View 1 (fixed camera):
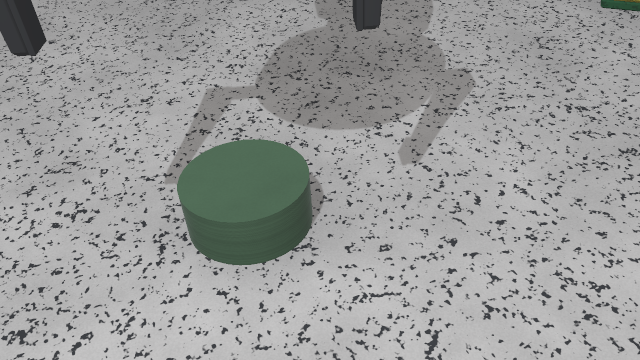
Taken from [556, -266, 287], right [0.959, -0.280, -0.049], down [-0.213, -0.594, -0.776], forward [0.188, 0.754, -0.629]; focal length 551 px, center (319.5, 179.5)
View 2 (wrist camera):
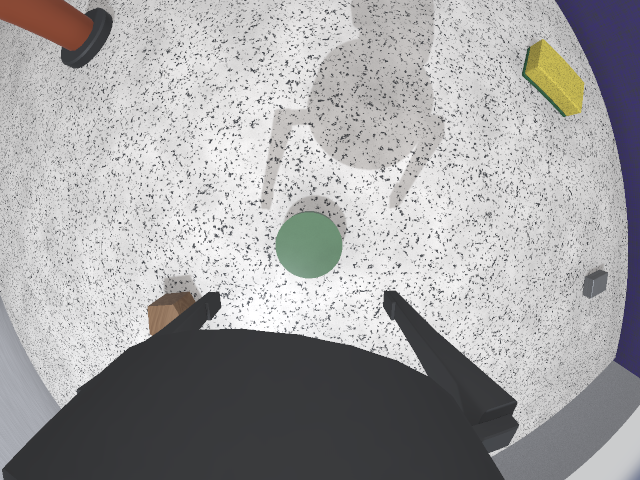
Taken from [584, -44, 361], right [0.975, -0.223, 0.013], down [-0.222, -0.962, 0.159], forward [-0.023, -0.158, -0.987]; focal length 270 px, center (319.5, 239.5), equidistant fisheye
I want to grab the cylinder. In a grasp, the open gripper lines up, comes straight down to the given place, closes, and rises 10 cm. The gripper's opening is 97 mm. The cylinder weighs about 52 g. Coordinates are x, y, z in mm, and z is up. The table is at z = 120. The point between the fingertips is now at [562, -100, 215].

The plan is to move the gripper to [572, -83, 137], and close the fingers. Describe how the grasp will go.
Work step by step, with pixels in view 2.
Open fingertips: [256, 246] and [370, 244]
Their height above the table: 17 mm
Way in: clear.
The fingers overlap it by 7 mm from their tips.
Width at the pads: 55 mm
Once gripped, the pads press on it head-on.
Weight: about 52 g
Center of mass: [309, 243], 1 mm horizontally from the middle of where it's gripped
The pads can hold that.
Answer: It's held firmly, and lifts cleanly.

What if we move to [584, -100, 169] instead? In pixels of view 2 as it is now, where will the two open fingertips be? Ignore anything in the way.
[267, 271] and [396, 269]

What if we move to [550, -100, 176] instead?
[224, 283] and [355, 282]
